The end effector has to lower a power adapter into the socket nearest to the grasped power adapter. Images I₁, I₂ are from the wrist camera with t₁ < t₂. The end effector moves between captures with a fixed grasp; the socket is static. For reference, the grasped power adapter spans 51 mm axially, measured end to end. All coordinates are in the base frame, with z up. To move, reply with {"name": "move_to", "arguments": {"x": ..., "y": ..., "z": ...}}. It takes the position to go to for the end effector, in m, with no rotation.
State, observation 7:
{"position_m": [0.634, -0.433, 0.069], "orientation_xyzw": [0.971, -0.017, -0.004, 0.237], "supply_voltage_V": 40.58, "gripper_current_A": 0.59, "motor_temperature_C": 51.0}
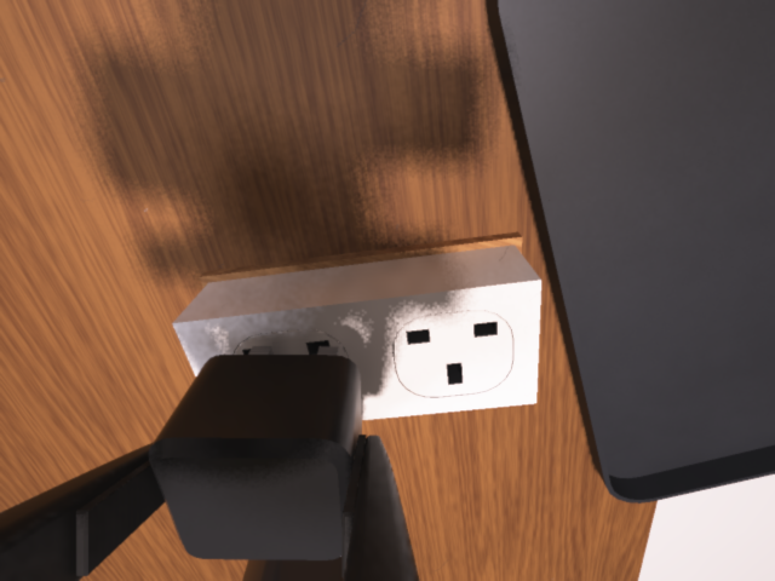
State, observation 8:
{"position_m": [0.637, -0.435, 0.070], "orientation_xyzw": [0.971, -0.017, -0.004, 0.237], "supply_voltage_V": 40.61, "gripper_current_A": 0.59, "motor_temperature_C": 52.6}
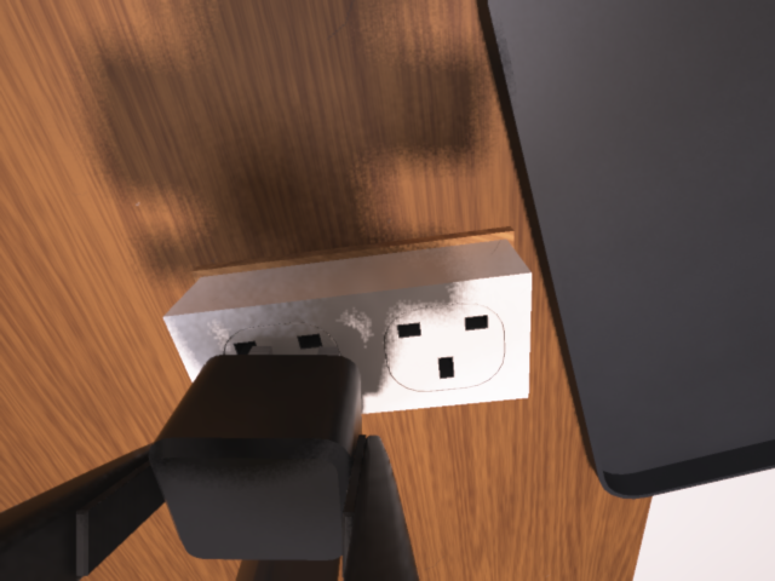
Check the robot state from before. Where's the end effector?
[0.637, -0.435, 0.070]
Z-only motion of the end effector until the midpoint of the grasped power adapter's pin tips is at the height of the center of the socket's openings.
{"name": "move_to", "arguments": {"x": 0.637, "y": -0.435, "z": 0.068}}
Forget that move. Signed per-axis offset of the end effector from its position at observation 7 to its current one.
[0.003, -0.002, 0.001]
